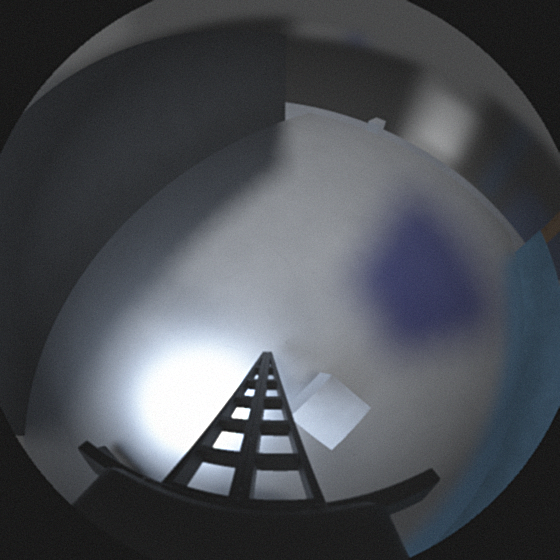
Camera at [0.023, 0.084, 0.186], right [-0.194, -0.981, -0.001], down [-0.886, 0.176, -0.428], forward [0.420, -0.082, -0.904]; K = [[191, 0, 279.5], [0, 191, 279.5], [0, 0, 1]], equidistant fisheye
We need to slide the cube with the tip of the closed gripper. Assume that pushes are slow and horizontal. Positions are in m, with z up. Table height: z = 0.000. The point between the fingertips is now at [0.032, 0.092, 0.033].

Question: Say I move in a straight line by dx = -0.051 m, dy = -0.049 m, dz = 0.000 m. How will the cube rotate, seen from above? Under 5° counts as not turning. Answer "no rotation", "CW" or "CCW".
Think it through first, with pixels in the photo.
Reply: The push goes from [267, 354] to [340, 400].
In the photo, it goes mostly right.
The center of mass is at [325, 408]. Projected to the push's height, it's at [329, 411].
The push's line passes above the center of mass.
Pushing right, above the center of mass, turns it clockwise.
Answer: CW

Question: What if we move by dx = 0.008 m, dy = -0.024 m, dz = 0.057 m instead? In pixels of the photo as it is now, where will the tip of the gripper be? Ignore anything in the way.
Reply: [304, 324]

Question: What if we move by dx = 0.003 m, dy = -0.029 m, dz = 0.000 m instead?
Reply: [302, 343]

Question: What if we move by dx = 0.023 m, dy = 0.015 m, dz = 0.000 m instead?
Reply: [244, 330]

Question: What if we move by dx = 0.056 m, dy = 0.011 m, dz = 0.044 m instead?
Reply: [232, 267]

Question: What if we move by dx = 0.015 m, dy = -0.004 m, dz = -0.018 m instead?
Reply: [269, 338]

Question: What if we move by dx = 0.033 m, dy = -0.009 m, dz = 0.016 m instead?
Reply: [270, 307]

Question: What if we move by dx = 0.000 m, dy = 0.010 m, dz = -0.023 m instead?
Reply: [258, 357]

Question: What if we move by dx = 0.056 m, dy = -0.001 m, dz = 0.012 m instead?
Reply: [255, 284]
